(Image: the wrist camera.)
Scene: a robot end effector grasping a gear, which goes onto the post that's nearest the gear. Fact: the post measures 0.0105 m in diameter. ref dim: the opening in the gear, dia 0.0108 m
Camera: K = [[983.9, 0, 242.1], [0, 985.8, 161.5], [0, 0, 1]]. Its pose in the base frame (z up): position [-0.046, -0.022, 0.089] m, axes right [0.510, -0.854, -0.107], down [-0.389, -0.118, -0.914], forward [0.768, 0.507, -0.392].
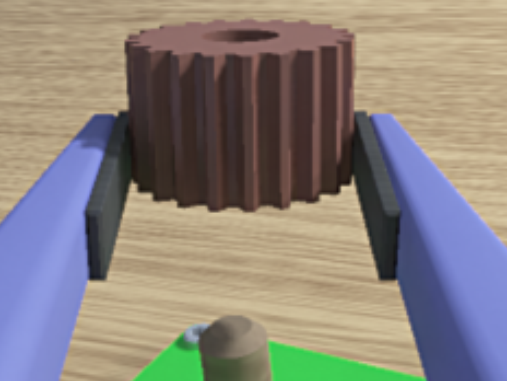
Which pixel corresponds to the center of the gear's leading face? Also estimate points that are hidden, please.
(242,176)
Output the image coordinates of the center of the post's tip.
(231,326)
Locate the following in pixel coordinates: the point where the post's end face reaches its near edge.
(232,338)
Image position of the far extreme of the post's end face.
(229,315)
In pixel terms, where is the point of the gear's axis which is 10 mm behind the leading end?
(241,107)
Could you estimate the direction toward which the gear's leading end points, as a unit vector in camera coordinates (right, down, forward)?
[0.02, 0.96, 0.28]
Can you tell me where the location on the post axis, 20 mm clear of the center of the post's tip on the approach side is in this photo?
(215,206)
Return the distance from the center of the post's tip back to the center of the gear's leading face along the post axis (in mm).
23
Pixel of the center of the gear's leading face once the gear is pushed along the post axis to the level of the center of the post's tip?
(258,315)
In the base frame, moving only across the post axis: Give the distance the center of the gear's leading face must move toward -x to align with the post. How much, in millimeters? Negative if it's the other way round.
4
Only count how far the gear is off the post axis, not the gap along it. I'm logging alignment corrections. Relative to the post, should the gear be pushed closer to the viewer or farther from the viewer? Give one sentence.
It should be pushed closer to the viewer.
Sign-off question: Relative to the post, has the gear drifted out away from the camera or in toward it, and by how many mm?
Out away from the camera, 2 mm
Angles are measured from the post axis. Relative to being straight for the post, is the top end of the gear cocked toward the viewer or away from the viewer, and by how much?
Away from the viewer, 6°
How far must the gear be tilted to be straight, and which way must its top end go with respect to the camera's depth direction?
6 degrees, top end toward the camera
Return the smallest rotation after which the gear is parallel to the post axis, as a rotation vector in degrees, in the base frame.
[-1, -8, 0]
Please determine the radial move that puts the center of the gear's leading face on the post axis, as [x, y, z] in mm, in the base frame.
[-4.1, 2.5, 0.0]
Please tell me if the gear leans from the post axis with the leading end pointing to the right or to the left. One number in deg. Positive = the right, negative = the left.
-5
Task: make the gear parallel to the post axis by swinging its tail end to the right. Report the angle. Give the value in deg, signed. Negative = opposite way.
-5
